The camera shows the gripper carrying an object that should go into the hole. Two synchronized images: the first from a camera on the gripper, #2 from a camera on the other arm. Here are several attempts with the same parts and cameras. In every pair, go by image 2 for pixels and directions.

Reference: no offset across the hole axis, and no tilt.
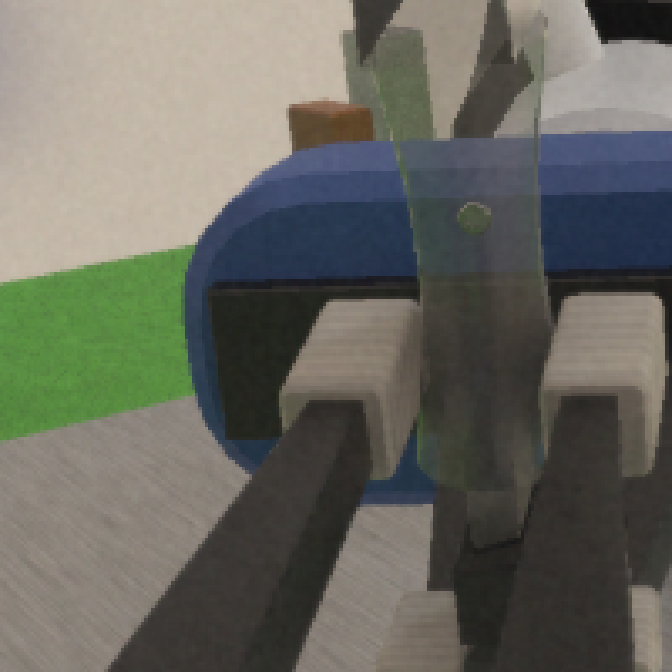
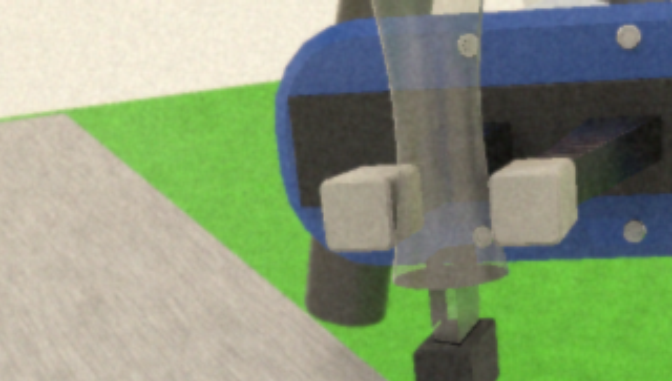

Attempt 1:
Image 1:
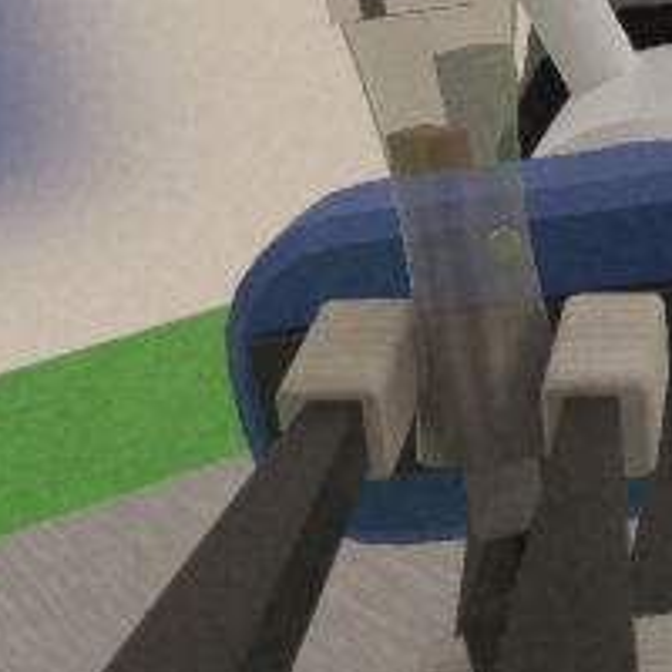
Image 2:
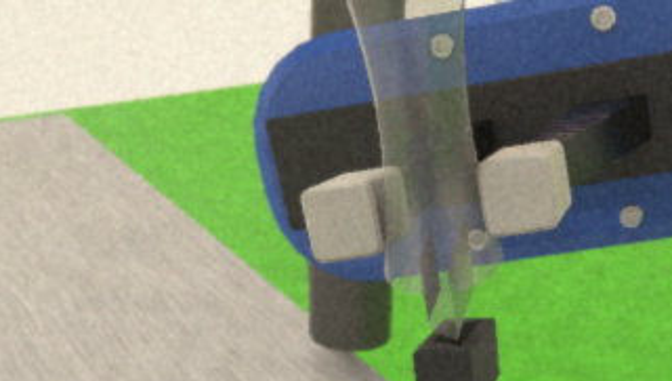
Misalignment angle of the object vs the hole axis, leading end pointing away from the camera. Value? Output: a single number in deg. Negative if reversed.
14
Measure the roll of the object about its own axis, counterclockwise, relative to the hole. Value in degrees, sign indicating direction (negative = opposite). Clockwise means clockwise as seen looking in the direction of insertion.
1
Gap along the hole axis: 2.6 mm

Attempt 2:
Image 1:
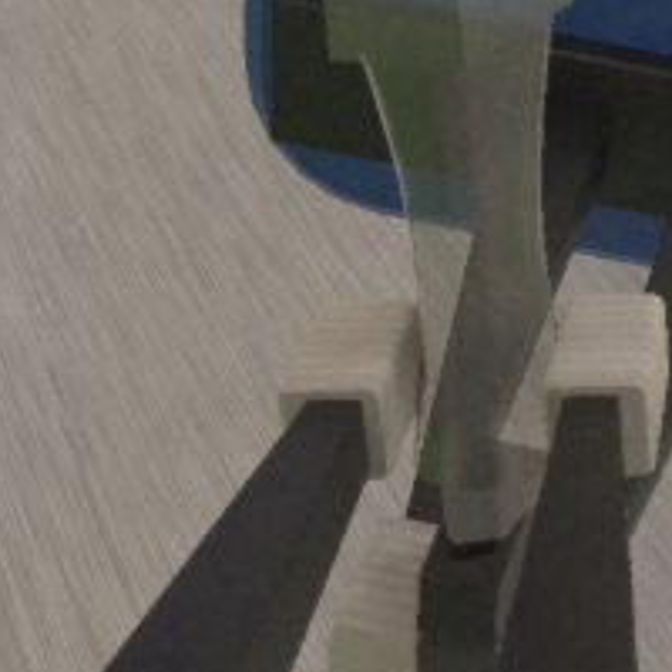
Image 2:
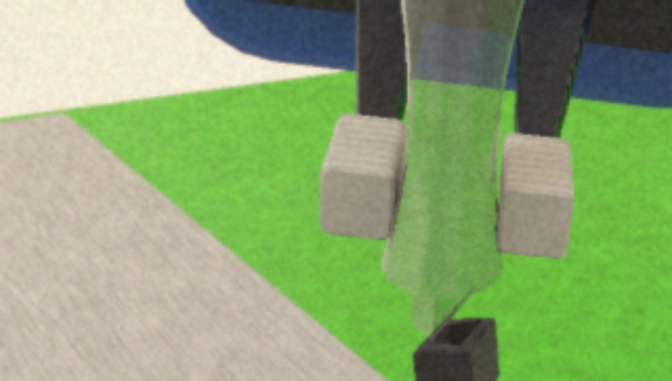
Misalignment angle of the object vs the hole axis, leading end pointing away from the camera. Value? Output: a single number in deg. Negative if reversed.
18
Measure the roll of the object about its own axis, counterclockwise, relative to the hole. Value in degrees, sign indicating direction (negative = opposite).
-11
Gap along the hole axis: 2.2 mm
